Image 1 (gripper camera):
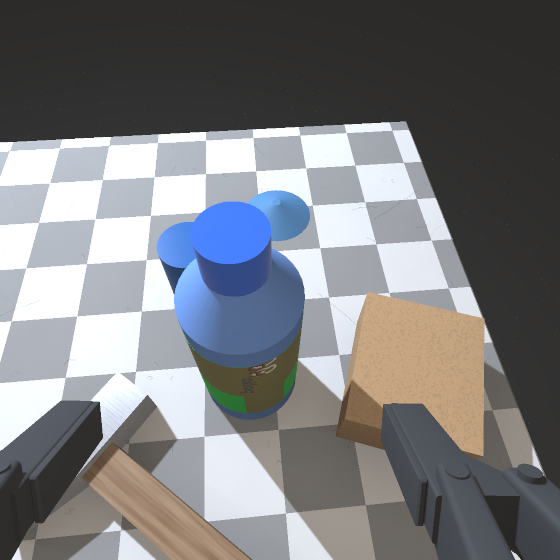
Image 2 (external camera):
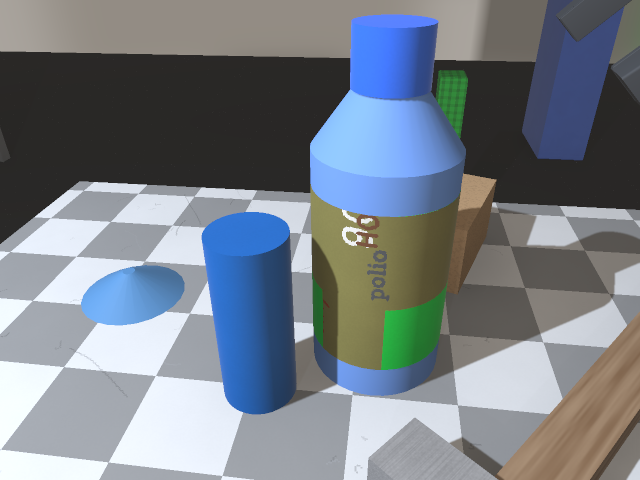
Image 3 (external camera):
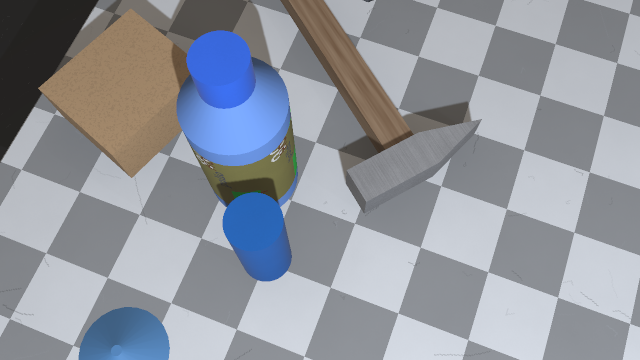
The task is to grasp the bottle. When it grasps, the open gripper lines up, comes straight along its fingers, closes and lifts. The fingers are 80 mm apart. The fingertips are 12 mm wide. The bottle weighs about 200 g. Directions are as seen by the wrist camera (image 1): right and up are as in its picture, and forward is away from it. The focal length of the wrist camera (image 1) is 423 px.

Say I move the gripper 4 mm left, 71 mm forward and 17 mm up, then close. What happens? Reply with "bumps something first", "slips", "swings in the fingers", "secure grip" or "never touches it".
secure grip

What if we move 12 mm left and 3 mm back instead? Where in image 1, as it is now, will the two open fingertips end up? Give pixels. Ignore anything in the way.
(52, 423) and (339, 425)

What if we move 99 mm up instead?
(102, 74) and (381, 77)

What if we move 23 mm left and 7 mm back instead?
(4, 427) and (300, 429)

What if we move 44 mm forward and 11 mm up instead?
(149, 355) and (354, 356)
